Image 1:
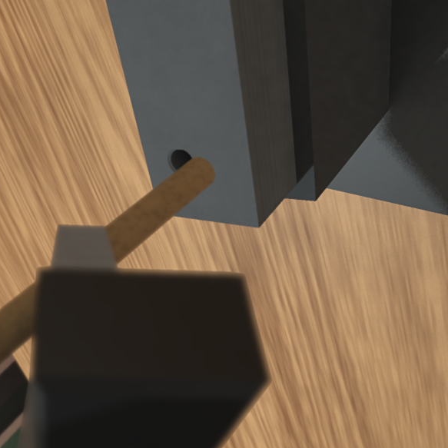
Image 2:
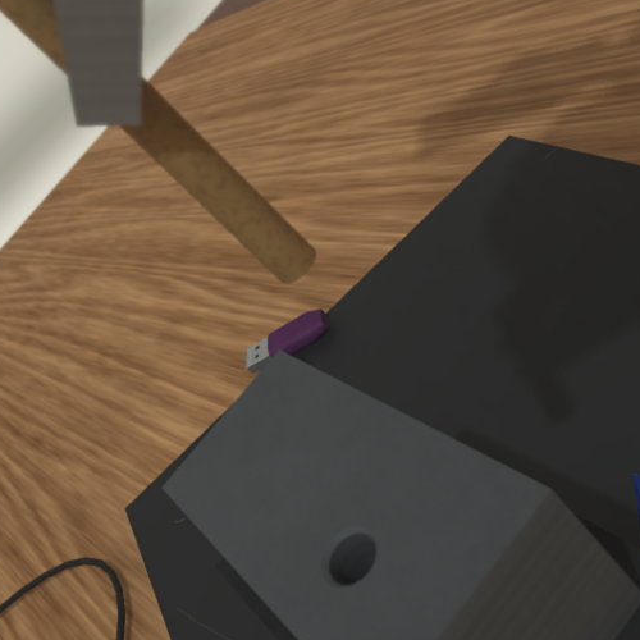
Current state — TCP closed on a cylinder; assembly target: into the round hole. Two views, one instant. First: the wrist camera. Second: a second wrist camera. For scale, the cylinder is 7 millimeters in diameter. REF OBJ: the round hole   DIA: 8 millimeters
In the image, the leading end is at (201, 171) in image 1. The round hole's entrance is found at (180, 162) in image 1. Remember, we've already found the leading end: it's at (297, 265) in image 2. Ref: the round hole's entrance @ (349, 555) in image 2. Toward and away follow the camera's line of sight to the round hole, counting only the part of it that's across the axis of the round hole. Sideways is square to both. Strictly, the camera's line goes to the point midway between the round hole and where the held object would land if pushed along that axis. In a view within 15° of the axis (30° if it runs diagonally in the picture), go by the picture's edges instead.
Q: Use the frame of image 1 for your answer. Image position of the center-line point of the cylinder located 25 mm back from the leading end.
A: (129, 229)
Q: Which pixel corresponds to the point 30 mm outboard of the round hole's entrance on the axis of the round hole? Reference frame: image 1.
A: (121, 215)
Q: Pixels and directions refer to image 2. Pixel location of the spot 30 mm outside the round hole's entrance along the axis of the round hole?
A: (215, 431)
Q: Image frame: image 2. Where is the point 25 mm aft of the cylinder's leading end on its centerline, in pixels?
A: (184, 153)
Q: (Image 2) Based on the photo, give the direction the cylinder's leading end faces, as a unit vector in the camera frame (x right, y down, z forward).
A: [0.69, 0.64, 0.34]
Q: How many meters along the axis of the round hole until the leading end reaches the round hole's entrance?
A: 0.0291 m
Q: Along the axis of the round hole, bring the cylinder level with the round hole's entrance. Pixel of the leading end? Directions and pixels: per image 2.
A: (405, 383)
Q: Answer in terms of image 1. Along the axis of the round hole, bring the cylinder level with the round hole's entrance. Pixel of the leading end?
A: (261, 115)
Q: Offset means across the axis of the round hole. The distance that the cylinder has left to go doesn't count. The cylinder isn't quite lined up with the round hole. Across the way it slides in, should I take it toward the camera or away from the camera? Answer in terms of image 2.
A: toward
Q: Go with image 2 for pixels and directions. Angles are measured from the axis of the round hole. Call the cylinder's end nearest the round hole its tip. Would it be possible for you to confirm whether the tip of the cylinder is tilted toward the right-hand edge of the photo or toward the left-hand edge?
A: It is tilted toward the right-hand edge.
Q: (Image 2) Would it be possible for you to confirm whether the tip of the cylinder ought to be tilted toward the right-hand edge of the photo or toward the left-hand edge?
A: It ought to be tilted toward the left-hand edge.
